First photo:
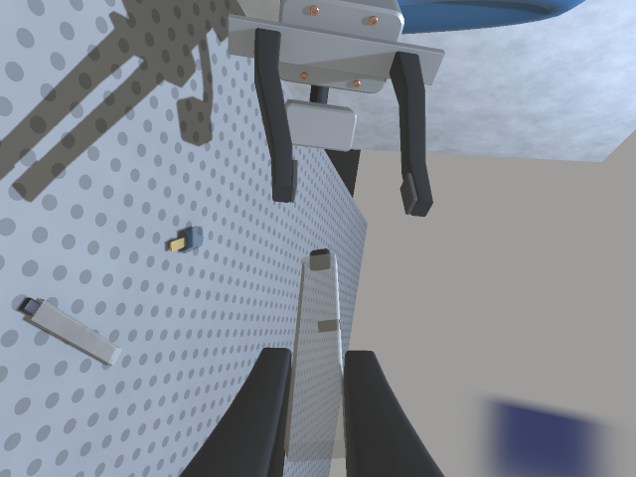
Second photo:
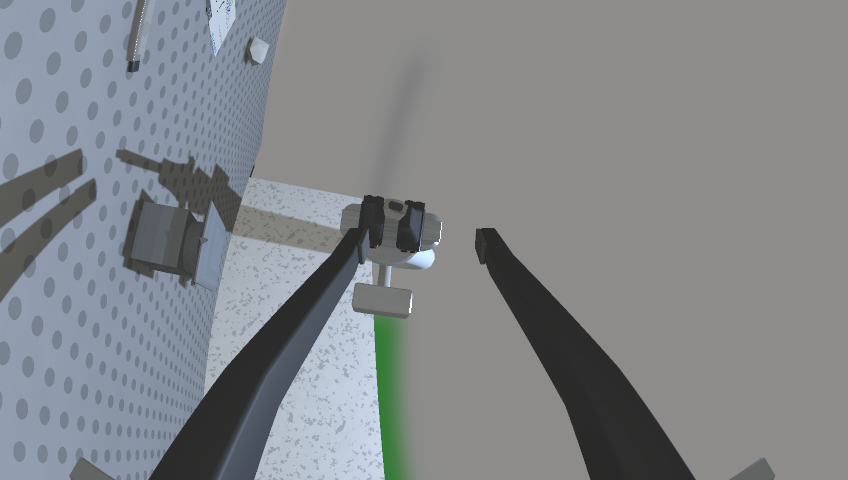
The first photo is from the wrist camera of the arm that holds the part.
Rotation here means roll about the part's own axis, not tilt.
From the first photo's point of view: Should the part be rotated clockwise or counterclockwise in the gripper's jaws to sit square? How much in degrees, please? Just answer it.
10° clockwise
